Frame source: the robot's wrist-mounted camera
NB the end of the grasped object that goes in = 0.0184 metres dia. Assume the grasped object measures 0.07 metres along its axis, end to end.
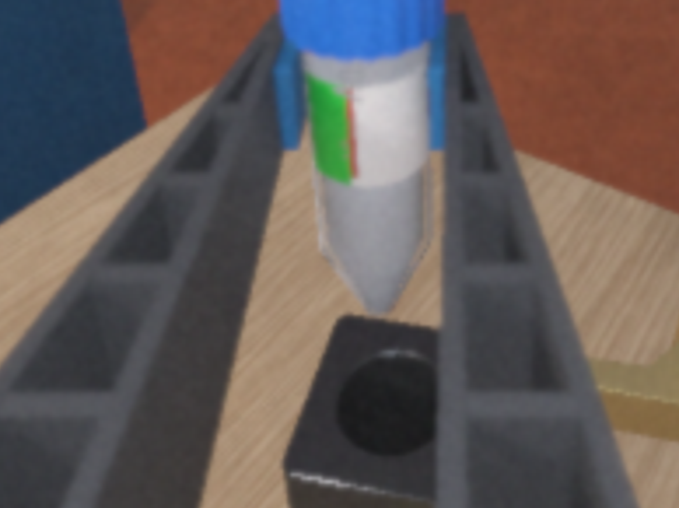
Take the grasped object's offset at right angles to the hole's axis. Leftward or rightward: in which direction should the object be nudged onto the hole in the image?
Rightward

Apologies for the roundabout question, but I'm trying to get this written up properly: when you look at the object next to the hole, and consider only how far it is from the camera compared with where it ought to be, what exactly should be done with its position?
Move it closer to the camera
